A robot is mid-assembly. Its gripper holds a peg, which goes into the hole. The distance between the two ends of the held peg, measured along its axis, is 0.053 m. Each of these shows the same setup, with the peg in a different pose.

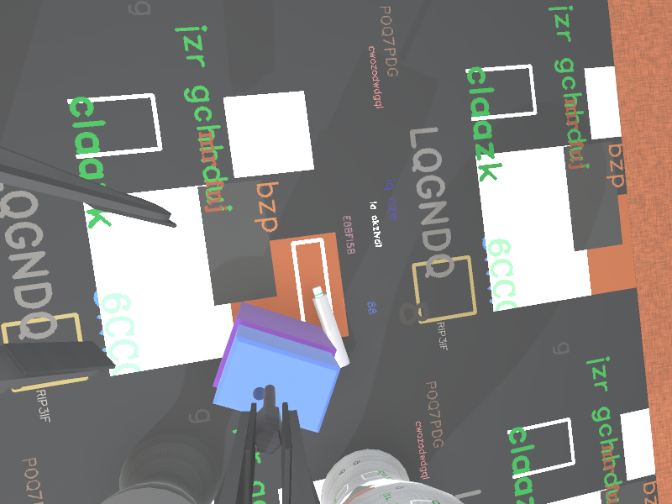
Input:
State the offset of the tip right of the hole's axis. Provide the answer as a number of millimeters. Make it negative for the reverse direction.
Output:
+4

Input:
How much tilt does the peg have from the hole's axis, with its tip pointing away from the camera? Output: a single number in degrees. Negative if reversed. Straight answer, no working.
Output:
+1

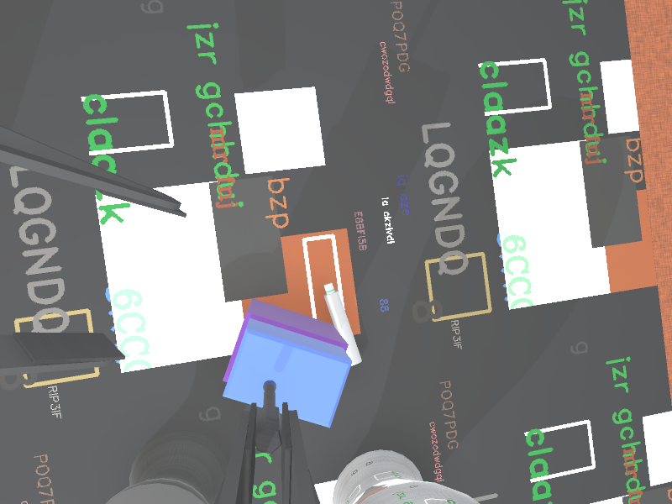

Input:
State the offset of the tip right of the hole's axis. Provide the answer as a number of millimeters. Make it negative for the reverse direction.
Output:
0

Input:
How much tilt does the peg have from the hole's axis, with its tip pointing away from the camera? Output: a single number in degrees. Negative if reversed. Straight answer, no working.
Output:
0

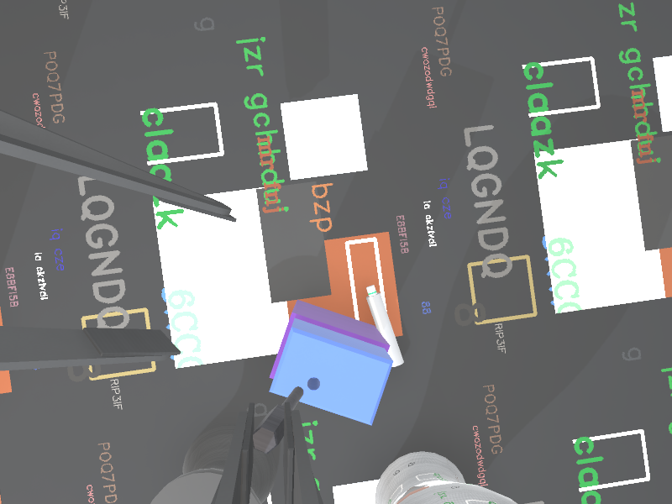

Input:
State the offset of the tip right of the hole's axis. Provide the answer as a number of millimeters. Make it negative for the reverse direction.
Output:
-7

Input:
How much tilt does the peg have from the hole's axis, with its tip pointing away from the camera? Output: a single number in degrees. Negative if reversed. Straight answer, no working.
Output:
0

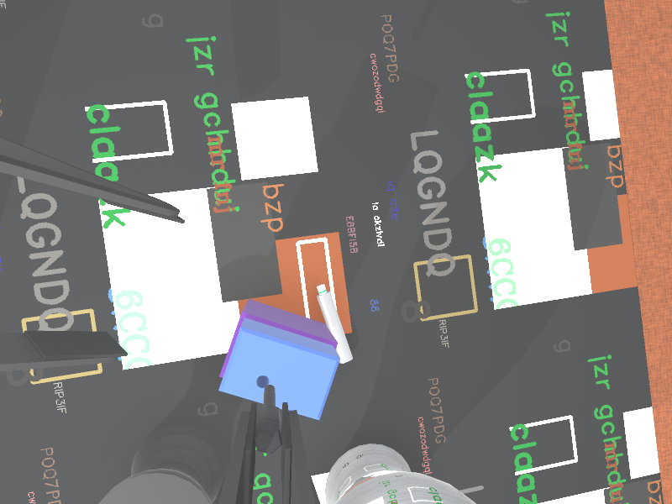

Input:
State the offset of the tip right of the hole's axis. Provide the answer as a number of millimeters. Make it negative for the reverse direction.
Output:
+3

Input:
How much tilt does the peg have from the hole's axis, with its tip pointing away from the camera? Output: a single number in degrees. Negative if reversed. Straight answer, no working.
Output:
0

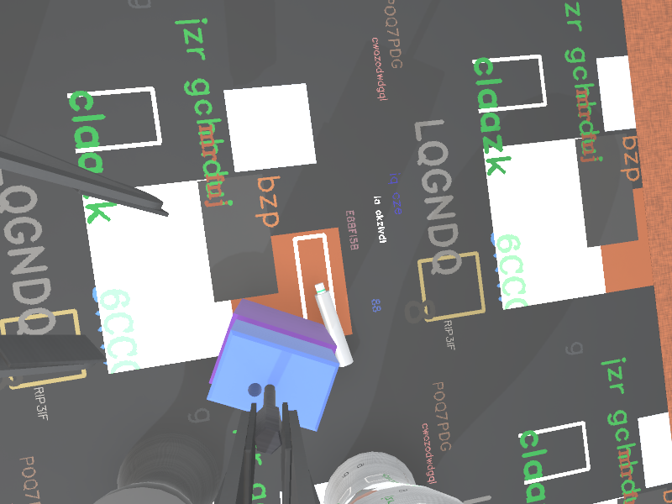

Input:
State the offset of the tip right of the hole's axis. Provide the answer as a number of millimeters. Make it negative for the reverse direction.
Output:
+6

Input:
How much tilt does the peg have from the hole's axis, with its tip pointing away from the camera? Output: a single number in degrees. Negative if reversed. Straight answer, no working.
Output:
0

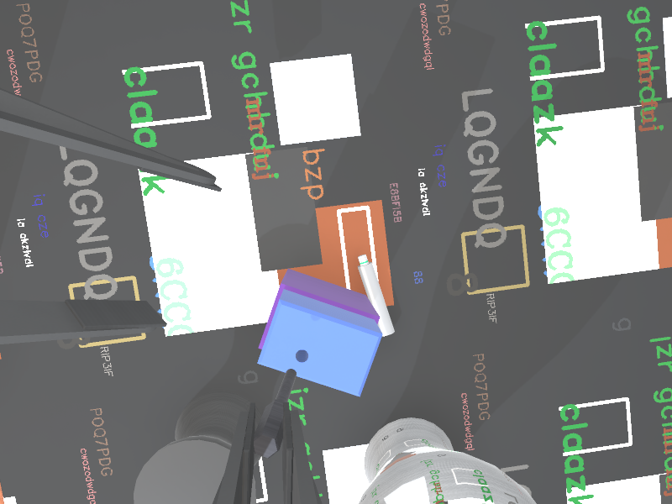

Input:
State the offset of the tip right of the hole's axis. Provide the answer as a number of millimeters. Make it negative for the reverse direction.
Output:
-4

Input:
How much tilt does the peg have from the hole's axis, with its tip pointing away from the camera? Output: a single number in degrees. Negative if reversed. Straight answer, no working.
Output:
-6

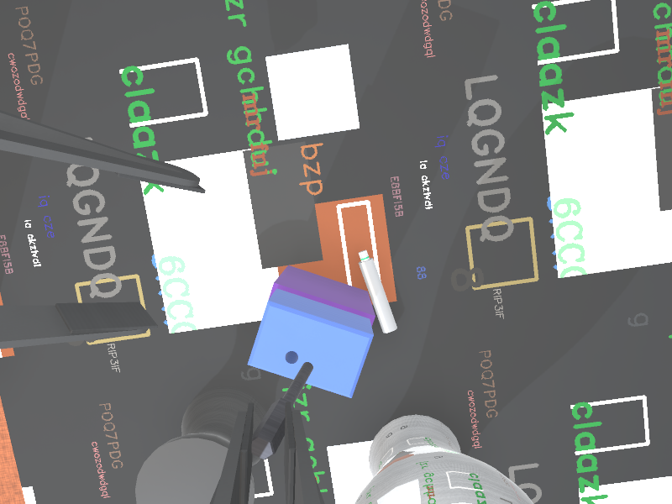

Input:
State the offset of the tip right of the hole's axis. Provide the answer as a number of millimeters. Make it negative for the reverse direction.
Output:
+8

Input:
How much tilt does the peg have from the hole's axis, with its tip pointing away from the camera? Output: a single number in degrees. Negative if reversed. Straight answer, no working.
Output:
-12

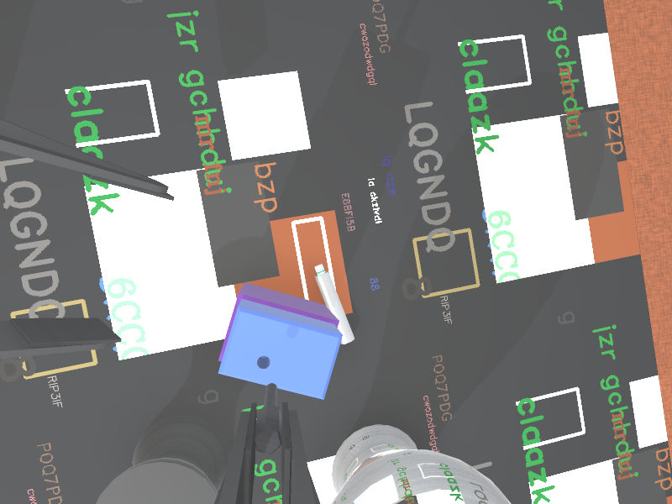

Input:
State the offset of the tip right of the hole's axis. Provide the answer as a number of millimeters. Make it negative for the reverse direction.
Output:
+4

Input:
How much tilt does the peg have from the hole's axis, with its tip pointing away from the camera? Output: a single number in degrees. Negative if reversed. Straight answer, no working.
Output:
0
